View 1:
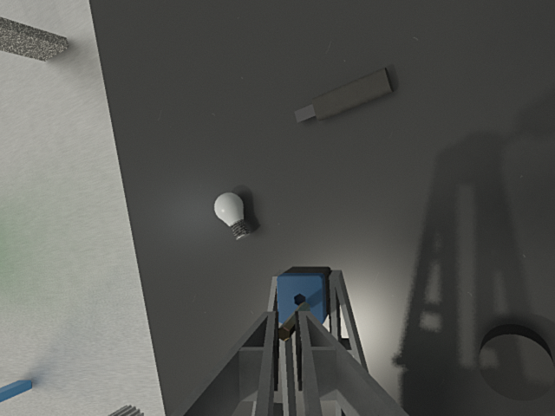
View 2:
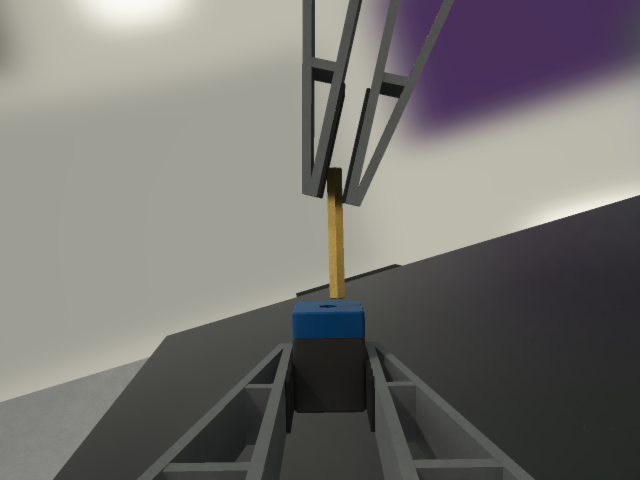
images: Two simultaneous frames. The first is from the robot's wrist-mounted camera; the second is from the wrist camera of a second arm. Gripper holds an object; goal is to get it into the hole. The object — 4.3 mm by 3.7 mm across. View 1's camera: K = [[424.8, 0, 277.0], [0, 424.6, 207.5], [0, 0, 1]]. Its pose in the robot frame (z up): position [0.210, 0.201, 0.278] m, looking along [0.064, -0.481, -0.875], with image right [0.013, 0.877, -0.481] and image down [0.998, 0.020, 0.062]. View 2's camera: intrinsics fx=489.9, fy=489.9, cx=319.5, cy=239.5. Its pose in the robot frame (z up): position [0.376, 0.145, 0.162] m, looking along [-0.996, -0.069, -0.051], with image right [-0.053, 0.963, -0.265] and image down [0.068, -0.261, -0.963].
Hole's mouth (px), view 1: [299, 300]
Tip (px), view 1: [305, 307]
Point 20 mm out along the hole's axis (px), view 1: [287, 314]
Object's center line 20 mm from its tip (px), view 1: [292, 322]
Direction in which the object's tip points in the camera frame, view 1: [0.26, -0.01, 0.97]
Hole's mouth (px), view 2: [328, 306]
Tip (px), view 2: [337, 298]
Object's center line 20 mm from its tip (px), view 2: [335, 217]
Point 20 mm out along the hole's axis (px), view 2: [326, 227]
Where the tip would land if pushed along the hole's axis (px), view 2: [337, 307]
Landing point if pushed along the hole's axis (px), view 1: [306, 305]

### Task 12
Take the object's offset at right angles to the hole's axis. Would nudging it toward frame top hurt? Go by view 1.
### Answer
No

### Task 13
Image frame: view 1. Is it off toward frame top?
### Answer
No

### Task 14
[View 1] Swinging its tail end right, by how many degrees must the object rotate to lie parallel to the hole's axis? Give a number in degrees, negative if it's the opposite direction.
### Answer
0

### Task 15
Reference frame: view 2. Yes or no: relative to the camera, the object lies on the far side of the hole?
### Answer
No

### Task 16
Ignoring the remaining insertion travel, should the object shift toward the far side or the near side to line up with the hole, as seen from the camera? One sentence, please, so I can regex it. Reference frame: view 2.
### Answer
It should shift toward the far side.
